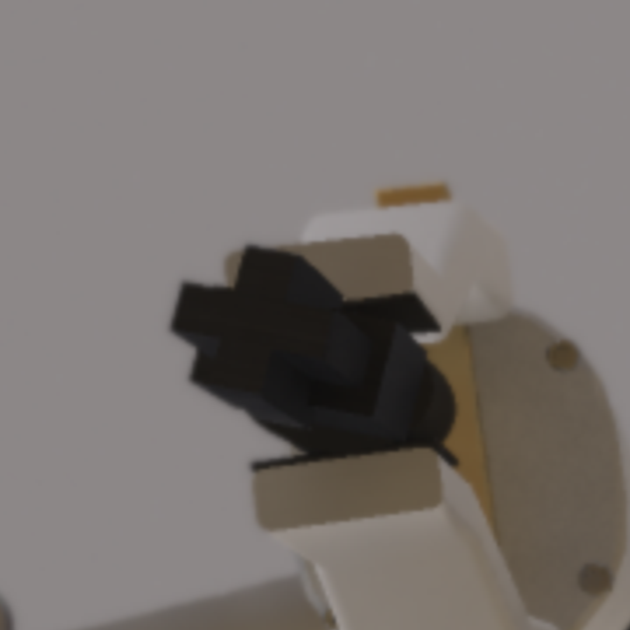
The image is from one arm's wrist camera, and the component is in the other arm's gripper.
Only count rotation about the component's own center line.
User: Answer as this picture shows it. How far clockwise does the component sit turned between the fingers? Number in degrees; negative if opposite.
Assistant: 20.3
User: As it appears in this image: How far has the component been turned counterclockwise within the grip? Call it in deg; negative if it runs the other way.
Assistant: -20.3
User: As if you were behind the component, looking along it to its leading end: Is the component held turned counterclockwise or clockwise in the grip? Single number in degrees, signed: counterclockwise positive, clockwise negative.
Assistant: 20.3
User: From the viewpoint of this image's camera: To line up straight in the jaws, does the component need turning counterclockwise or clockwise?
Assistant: counterclockwise
